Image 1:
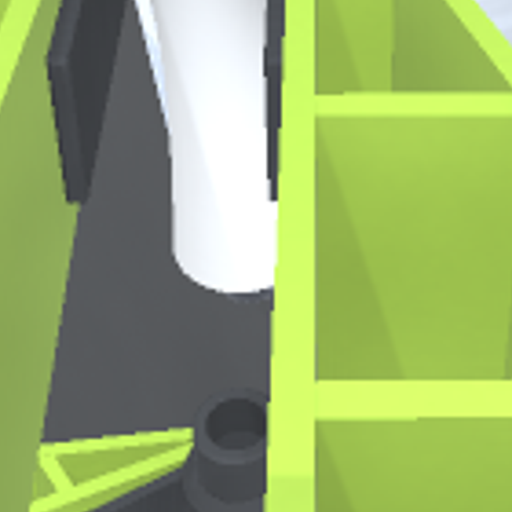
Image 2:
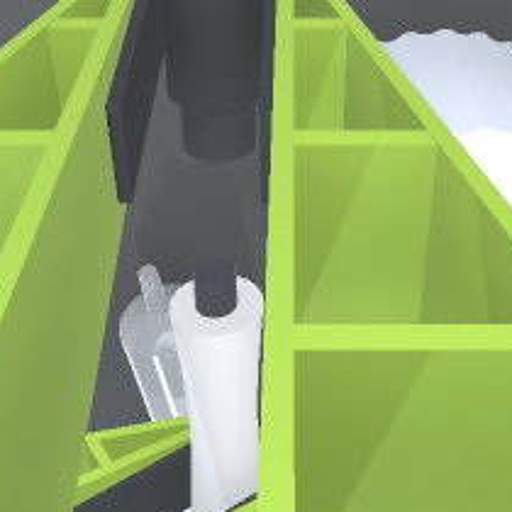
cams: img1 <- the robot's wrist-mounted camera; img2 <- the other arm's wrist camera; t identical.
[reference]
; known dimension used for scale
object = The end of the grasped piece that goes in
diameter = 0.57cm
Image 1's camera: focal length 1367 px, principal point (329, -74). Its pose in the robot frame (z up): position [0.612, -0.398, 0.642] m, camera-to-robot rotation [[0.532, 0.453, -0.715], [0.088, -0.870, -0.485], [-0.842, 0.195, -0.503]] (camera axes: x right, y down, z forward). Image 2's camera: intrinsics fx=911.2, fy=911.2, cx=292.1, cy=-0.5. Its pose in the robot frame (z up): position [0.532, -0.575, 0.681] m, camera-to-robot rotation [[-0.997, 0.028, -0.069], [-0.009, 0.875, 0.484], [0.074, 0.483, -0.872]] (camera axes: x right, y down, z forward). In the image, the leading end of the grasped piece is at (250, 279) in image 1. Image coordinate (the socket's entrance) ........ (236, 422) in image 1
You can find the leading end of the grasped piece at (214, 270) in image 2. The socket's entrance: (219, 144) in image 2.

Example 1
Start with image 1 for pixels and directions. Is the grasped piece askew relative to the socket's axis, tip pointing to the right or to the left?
Right
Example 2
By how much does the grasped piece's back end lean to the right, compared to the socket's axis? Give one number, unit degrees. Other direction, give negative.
-2.5
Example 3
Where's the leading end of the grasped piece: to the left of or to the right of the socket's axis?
Right
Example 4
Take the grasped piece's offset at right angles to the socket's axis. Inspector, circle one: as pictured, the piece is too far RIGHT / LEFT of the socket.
Right
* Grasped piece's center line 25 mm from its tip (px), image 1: (222, 61)
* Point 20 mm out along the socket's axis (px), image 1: (225, 279)
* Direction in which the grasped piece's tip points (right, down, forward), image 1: [0.06, 0.84, 0.54]
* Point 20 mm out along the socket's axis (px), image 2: (224, 278)
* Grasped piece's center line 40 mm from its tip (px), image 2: (228, 499)
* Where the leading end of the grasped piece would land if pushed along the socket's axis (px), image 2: (209, 136)
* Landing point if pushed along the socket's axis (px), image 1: (260, 422)
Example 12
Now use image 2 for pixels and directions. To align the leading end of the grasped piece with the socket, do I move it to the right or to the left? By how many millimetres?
Right, 1.2 mm
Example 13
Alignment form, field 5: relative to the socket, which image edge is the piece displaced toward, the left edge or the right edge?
Left edge
